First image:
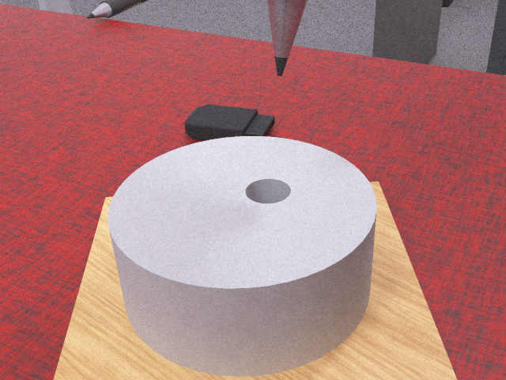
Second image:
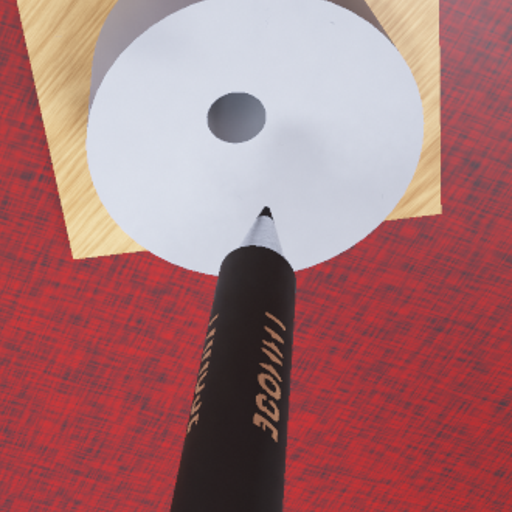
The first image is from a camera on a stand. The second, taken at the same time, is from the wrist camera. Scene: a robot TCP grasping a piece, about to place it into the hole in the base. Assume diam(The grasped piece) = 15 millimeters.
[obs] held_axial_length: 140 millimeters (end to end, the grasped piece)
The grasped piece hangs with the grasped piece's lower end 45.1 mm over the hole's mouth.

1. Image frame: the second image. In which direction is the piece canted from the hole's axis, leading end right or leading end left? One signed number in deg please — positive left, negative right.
-12
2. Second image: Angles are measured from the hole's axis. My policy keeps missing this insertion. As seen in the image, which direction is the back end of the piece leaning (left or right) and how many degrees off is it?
Left, 12 degrees
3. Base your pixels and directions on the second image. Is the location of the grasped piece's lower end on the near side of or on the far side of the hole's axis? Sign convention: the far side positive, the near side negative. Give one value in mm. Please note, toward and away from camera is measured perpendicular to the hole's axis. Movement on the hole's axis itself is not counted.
-5
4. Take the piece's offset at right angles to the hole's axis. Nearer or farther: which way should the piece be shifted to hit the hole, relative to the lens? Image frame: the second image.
Farther
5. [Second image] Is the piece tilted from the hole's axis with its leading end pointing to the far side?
yes
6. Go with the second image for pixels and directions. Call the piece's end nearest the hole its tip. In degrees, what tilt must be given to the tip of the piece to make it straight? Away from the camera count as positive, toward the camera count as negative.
-9°
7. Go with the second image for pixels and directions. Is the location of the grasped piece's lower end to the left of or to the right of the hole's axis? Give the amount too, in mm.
right, 2 mm
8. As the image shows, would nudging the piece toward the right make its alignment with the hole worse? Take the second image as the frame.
Yes
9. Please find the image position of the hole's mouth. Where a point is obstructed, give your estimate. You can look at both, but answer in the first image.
(268, 190)
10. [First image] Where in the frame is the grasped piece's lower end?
(279, 75)
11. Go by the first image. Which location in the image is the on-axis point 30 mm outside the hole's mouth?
(265, 116)
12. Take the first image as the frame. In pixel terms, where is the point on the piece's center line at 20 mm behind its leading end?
(285, 12)
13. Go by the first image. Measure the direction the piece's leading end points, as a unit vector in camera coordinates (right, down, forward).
[-0.08, 0.94, 0.33]
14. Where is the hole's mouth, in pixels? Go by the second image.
(236, 117)
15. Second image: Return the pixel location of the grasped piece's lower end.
(266, 209)
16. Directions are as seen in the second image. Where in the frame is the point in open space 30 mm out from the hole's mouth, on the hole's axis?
(252, 185)
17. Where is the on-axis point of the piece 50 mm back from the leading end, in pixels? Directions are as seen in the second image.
(244, 377)
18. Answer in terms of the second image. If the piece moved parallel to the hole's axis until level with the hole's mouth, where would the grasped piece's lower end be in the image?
(240, 102)
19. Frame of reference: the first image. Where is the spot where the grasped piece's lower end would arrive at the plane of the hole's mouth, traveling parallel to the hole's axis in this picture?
(281, 192)
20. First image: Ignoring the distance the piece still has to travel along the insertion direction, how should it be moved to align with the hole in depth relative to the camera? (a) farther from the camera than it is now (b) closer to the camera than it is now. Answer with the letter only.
a
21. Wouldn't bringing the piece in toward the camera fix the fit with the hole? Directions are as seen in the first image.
No
